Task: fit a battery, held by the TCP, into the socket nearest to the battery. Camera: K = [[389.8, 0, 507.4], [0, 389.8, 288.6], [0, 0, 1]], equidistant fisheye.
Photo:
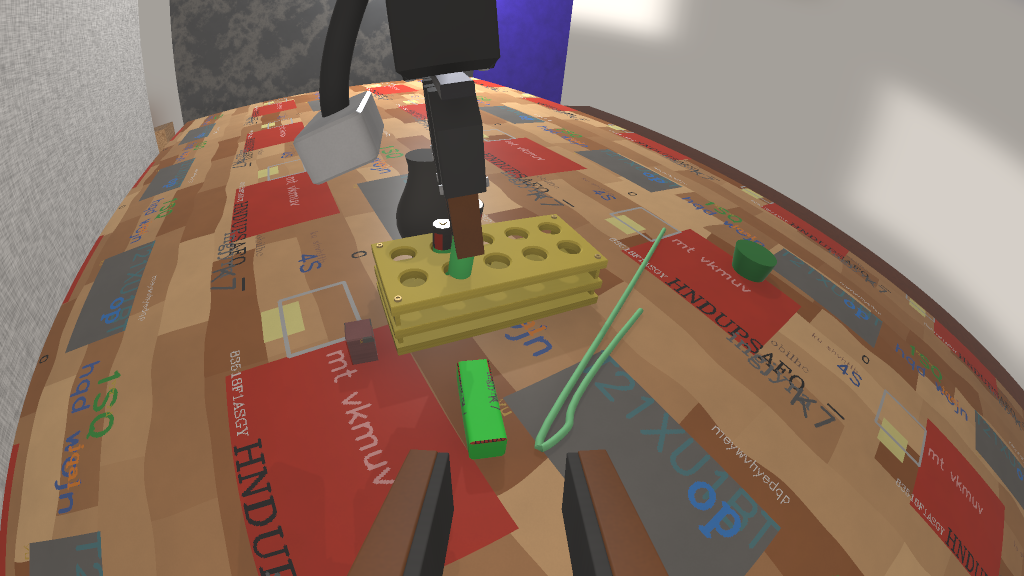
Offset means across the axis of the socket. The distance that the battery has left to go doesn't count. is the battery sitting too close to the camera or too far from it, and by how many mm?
too close to the camera, 5 mm
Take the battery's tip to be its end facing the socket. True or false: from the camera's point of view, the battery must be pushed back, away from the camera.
True
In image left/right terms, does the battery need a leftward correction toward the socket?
Yes
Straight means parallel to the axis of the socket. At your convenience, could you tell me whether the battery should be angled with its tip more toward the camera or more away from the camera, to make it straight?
Toward
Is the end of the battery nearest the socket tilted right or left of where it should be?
left
